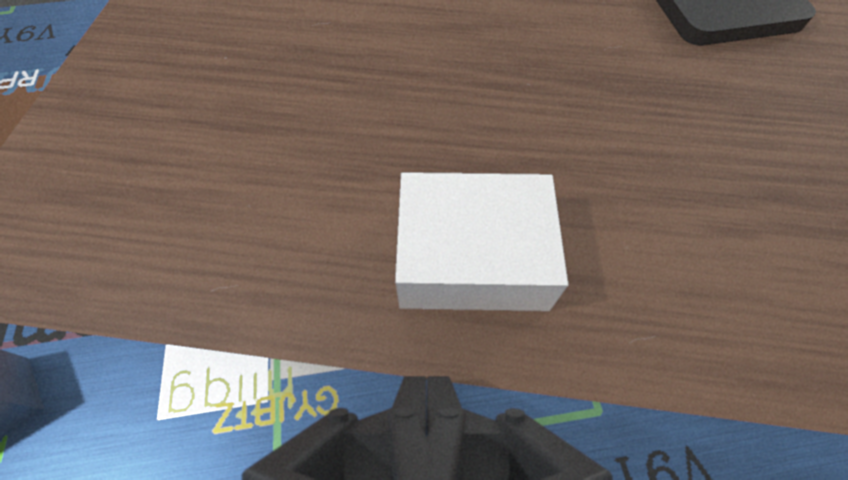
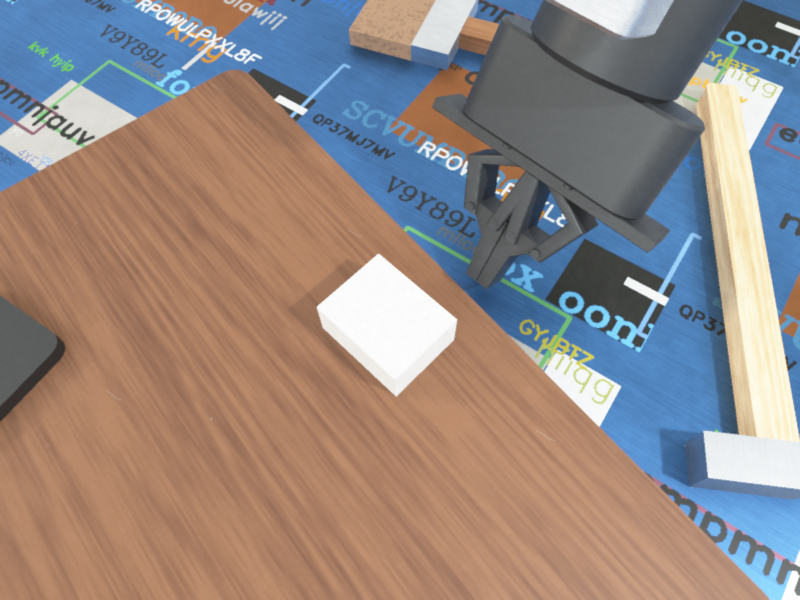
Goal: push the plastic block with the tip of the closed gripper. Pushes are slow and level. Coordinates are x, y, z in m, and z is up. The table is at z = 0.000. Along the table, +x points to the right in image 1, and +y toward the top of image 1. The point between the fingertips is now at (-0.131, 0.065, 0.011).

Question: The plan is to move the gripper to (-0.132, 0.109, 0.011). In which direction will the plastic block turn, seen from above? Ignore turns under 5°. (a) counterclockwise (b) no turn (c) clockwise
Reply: c

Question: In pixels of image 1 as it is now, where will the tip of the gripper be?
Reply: (422, 269)

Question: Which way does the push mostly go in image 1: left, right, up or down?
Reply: up

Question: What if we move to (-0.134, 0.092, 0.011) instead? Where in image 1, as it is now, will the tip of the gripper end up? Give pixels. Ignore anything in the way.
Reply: (418, 318)

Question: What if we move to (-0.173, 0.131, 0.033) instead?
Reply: (298, 181)

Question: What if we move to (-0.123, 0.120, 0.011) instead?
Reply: (447, 243)

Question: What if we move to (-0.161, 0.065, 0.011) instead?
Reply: (327, 402)

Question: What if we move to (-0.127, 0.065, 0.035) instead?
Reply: (443, 387)
